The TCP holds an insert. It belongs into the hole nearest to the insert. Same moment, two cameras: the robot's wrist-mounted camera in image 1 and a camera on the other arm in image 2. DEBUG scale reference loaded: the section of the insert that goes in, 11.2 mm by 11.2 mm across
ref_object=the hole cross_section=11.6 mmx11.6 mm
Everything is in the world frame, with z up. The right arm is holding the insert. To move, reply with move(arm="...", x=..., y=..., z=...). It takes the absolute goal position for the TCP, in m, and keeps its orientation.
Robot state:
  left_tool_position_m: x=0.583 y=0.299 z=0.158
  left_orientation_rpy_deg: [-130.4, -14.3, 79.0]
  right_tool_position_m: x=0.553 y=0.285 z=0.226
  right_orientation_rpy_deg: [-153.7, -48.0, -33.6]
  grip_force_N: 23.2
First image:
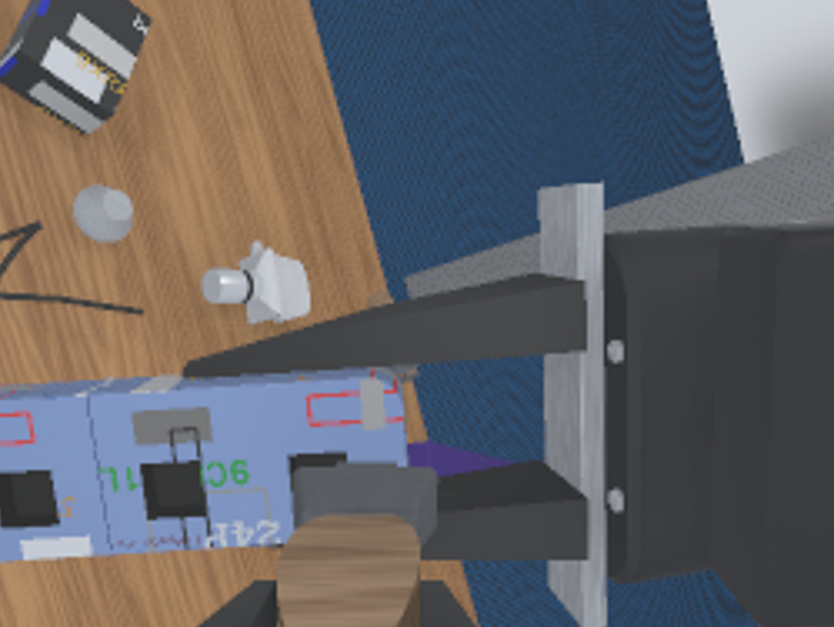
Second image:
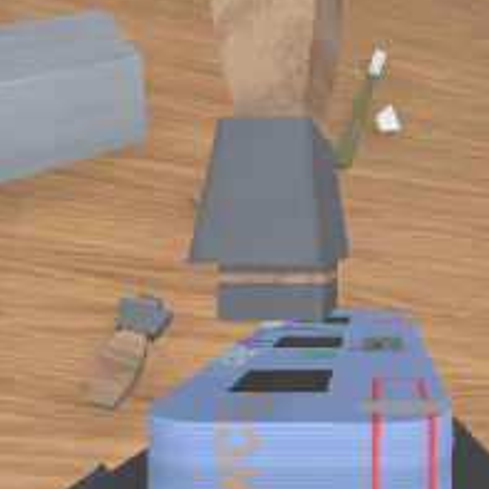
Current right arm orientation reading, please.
[-153.7, -48.0, -33.6]

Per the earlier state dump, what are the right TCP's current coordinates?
x=0.553 y=0.285 z=0.226

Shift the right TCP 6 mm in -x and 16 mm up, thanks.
move(arm="right", x=0.547, y=0.285, z=0.242)
